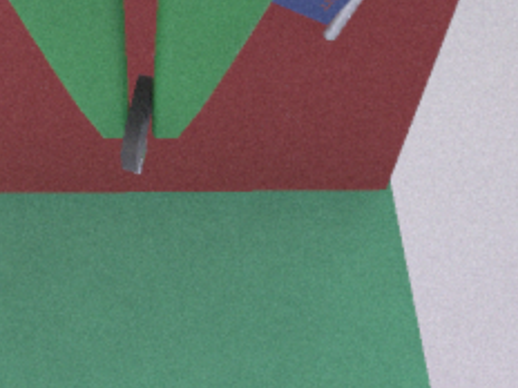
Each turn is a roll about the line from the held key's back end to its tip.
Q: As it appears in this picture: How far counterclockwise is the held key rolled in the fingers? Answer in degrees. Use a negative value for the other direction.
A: -12
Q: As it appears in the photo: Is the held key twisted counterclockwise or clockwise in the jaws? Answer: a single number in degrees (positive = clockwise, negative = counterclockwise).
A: 12
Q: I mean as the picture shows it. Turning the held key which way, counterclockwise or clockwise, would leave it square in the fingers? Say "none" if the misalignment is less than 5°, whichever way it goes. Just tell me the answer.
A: counterclockwise
